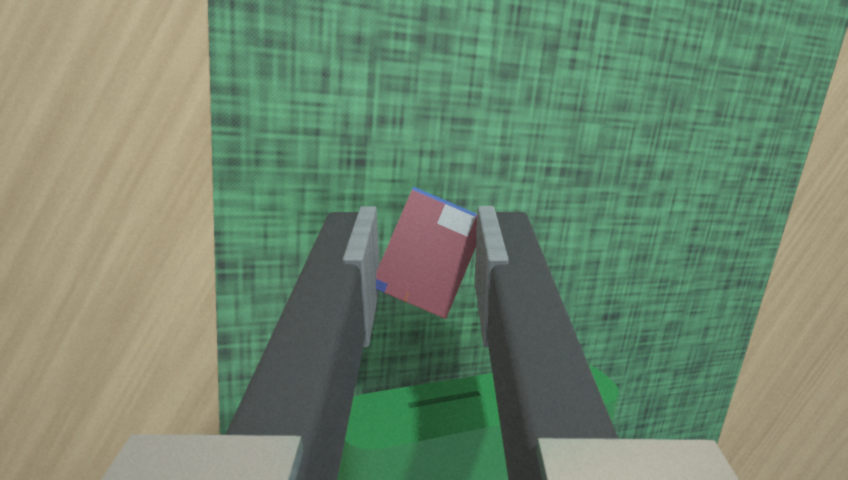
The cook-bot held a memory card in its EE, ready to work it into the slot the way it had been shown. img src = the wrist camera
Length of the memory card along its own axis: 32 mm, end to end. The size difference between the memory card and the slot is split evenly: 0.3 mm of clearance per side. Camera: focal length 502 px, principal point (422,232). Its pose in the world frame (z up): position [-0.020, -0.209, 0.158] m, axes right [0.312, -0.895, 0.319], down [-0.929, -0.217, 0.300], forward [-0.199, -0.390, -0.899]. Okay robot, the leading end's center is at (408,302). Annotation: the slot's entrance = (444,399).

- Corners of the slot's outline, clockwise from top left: (407,403), (477,390), (481,395), (409,408)
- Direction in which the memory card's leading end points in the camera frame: [-0.39, 0.91, -0.11]
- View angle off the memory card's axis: 88°
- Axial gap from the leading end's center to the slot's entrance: 35.9 mm
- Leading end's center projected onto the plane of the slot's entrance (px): (404,407)
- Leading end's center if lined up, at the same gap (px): (451,297)
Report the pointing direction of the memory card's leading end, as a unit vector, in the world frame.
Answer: [-0.95, 0.19, 0.25]
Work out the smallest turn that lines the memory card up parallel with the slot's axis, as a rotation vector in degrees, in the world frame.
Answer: [4, -14, 28]
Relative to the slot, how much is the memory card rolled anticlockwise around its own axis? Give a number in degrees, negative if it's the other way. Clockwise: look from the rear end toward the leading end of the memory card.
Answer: -20
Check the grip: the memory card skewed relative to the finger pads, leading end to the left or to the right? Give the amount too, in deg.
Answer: Left, 23°
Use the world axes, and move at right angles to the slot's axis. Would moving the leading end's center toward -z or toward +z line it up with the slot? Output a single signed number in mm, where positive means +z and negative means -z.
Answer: -0.4
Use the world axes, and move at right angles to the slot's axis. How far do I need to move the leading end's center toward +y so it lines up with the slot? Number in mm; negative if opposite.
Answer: -13.2
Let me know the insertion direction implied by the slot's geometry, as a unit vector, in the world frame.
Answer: [-0.96, -0.29, 0.00]
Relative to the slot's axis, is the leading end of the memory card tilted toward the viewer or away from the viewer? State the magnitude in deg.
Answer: Toward, 25°
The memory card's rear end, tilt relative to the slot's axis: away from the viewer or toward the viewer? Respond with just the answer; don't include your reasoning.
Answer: Away
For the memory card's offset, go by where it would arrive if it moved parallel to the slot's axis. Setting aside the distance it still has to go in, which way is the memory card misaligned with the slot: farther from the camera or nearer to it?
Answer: Nearer
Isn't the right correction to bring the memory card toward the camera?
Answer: No
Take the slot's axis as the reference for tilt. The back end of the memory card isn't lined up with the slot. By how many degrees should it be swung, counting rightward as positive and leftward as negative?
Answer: -20°
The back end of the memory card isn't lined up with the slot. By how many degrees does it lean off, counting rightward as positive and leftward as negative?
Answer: +20°
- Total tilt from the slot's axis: 31°
